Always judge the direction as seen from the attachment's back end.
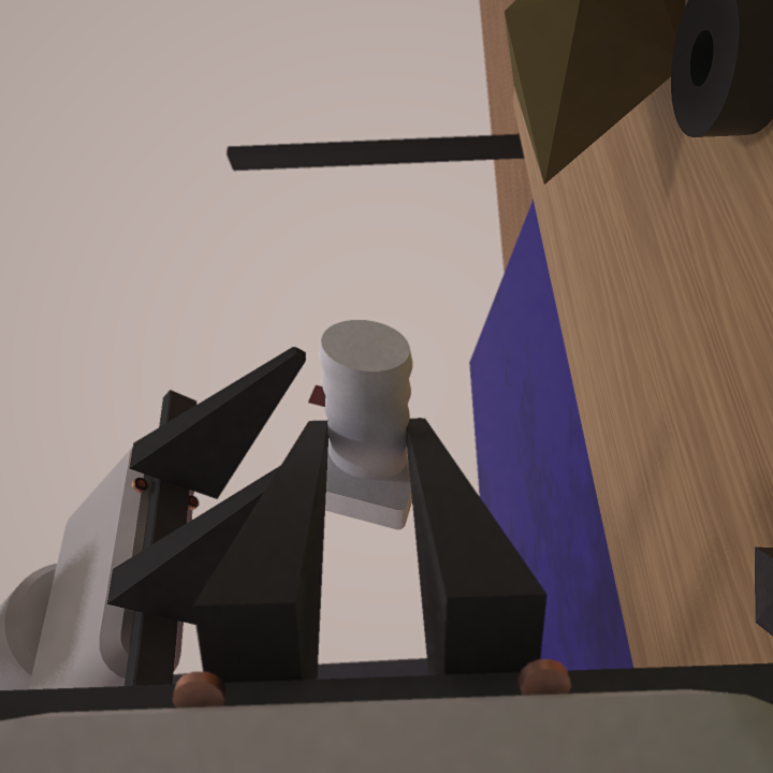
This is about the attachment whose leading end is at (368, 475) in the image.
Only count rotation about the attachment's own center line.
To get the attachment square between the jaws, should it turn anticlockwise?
yes

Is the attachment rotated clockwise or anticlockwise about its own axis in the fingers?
clockwise
